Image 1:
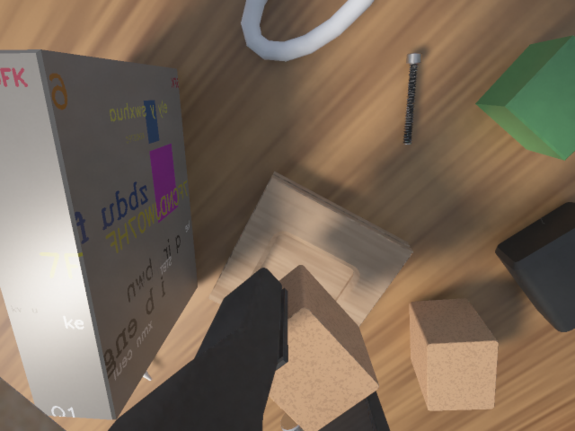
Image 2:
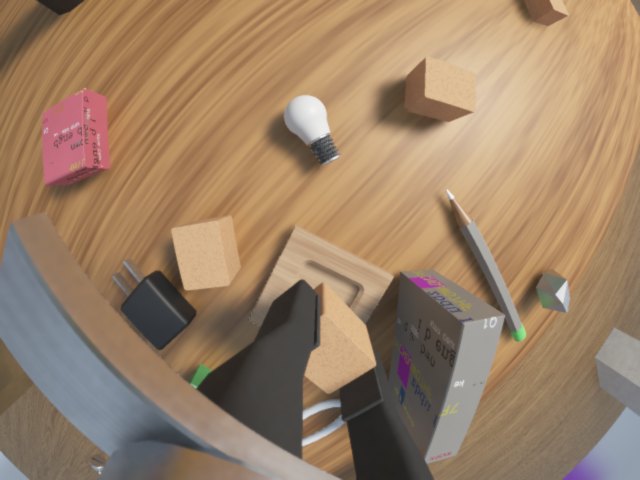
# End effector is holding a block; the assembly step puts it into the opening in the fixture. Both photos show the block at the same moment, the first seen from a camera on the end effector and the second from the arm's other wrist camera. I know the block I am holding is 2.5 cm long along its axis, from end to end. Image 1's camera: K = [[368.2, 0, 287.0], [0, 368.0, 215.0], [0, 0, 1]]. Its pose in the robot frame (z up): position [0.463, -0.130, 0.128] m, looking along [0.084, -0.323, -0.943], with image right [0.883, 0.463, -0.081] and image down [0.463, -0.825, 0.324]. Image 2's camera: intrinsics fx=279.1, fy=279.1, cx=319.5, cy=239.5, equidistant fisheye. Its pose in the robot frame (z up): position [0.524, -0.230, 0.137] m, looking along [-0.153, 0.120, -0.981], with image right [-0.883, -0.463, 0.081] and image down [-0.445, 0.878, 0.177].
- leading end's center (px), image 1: (303, 318)
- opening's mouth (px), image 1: (302, 280)
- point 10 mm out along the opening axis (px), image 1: (301, 295)
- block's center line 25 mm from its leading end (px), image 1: (307, 373)
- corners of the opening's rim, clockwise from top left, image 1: (280, 233), (357, 273), (322, 324), (249, 287)
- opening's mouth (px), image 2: (323, 297)
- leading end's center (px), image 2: (325, 320)
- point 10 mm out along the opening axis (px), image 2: (325, 305)
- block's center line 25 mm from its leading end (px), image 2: (326, 357)
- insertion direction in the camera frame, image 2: [-0.08, -0.18, 0.98]
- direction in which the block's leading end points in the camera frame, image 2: [0.00, -0.25, 0.97]
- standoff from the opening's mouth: 24 mm
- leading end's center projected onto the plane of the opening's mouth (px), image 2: (320, 298)
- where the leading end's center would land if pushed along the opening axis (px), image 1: (305, 279)
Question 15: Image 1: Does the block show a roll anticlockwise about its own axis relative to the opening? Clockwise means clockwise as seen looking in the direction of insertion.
no
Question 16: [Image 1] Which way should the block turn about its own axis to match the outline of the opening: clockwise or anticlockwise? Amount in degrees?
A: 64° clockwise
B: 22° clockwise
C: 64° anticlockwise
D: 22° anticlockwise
D
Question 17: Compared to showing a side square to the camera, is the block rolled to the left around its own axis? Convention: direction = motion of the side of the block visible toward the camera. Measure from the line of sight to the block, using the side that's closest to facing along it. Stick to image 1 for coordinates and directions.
yes
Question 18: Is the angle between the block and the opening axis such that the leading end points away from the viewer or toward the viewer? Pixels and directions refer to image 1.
away
